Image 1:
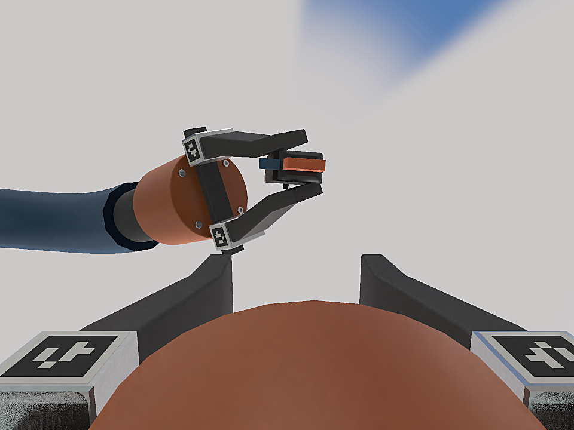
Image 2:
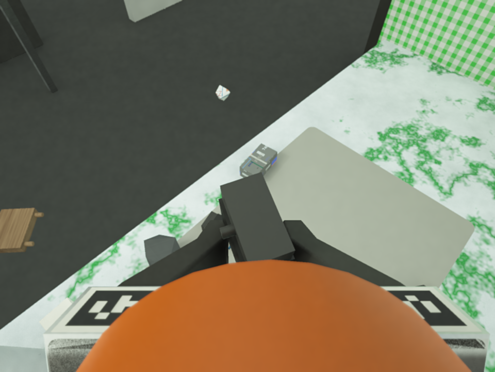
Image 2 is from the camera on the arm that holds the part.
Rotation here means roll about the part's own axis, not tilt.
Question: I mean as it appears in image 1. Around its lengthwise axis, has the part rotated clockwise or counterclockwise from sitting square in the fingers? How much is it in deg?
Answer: 20° clockwise
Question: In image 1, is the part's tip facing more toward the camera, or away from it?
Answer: toward
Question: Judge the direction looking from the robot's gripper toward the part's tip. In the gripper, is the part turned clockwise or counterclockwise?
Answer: counterclockwise
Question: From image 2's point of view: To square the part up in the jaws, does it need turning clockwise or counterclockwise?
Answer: clockwise
